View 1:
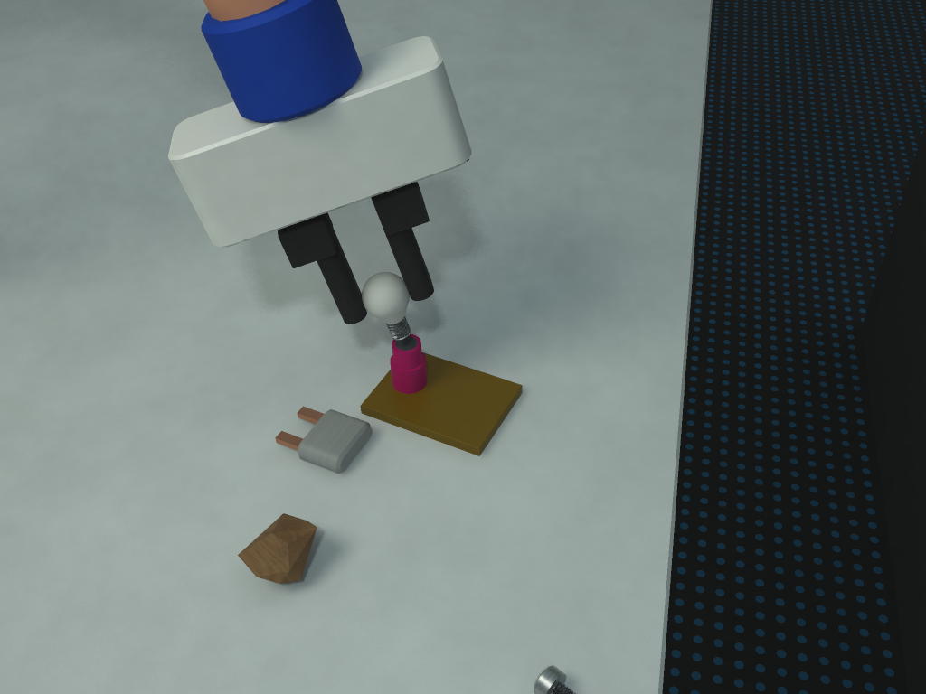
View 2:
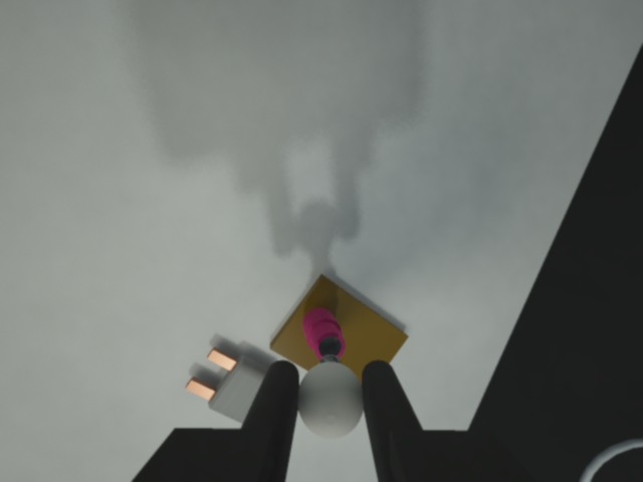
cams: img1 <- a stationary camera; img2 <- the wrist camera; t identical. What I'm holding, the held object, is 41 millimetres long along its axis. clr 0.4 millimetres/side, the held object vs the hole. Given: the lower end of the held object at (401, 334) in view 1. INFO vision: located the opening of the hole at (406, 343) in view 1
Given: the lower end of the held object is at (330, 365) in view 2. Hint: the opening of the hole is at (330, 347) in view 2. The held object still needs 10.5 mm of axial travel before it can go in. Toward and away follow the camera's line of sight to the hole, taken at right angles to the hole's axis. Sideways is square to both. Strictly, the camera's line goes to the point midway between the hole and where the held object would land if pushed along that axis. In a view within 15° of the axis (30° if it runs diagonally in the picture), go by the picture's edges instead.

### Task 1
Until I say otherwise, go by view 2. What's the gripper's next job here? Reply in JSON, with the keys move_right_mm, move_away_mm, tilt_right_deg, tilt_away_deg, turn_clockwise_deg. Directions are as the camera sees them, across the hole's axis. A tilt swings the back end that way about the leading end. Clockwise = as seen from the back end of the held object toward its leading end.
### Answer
{"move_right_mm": 3.9, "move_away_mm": -2.3, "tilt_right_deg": 10, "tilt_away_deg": 12, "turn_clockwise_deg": 0}
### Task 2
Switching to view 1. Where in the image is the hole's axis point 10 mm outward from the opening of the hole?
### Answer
(405, 330)
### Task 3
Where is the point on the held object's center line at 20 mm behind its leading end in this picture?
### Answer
(390, 306)
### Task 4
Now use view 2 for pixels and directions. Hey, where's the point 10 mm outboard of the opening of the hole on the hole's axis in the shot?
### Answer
(335, 357)
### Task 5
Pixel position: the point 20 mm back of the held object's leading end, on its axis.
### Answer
(330, 387)
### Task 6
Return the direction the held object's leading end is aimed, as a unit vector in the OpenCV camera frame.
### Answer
[0.03, -0.02, 1.00]
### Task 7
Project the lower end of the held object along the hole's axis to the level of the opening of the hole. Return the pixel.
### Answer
(325, 354)
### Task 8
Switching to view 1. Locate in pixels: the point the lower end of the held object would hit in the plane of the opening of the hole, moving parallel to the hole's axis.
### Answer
(402, 347)
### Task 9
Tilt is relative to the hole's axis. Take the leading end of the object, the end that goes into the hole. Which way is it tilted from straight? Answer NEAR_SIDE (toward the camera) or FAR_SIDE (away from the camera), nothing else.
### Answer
NEAR_SIDE
